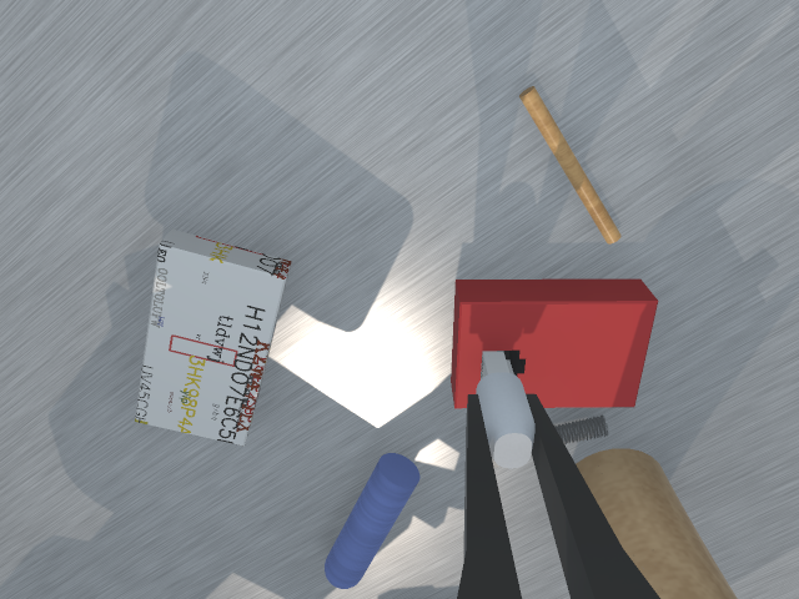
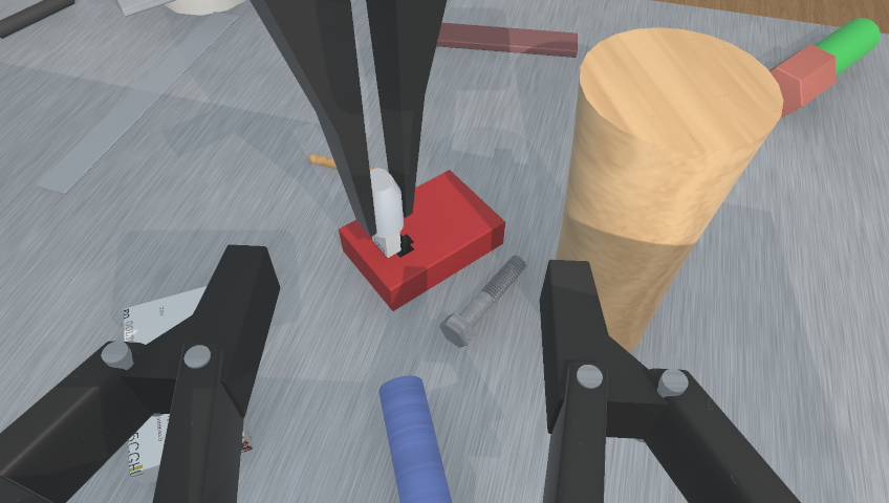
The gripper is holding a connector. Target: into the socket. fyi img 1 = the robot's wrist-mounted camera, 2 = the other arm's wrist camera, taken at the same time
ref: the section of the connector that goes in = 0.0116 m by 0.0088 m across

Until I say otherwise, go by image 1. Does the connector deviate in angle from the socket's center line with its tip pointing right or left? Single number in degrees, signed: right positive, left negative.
0
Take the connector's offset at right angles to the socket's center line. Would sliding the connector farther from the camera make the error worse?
No
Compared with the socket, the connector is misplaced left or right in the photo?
Left
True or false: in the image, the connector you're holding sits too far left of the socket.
True
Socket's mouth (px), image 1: (506, 366)
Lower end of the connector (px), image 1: (491, 366)
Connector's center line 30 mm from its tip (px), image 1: (506, 427)
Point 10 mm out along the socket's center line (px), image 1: (512, 384)
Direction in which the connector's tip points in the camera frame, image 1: [-0.01, -0.47, 0.88]
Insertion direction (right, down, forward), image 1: [-0.01, -0.47, 0.88]
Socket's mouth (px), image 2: (399, 244)
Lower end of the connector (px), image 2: (386, 245)
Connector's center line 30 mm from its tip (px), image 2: (380, 197)
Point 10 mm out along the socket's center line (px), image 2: (397, 229)
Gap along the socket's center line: 2 mm
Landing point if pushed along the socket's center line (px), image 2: (387, 248)
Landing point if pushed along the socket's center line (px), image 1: (490, 363)
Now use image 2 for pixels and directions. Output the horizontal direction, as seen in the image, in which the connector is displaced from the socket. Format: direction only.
left
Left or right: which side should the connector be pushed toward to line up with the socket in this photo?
right
